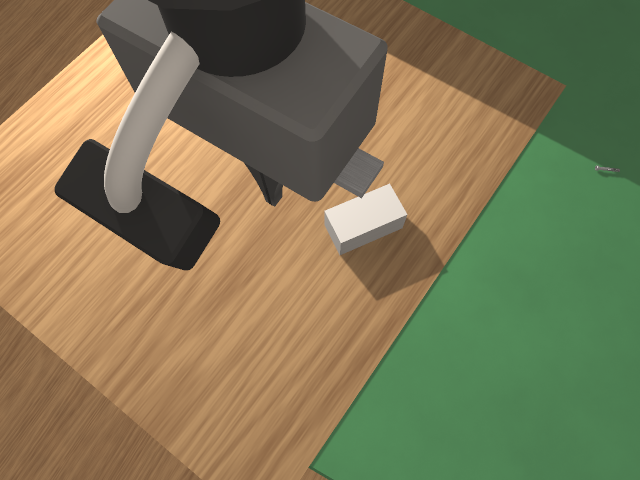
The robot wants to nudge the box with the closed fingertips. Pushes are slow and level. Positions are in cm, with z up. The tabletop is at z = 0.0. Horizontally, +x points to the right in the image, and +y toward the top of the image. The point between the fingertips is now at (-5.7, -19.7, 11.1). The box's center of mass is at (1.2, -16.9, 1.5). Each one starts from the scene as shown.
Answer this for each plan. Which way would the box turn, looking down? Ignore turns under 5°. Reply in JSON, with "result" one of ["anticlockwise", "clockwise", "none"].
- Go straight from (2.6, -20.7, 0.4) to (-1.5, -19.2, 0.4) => {"result": "clockwise"}
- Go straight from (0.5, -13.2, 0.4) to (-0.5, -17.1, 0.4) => {"result": "anticlockwise"}
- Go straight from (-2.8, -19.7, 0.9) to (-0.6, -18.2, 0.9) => {"result": "none"}
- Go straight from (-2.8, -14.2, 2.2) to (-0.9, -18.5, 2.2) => {"result": "anticlockwise"}
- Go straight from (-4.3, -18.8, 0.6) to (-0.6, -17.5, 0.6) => {"result": "none"}
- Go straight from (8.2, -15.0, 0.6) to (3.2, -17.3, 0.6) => {"result": "clockwise"}
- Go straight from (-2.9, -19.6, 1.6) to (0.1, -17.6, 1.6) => {"result": "none"}
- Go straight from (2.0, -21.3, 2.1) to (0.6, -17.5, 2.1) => {"result": "clockwise"}
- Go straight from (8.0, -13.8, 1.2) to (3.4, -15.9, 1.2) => {"result": "none"}
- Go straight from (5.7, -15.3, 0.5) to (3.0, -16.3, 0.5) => {"result": "none"}
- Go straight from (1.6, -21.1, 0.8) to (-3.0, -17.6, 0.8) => {"result": "clockwise"}
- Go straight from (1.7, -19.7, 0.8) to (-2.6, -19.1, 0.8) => {"result": "clockwise"}
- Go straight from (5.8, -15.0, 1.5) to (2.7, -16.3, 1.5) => {"result": "none"}
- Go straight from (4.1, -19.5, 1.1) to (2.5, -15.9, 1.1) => {"result": "anticlockwise"}
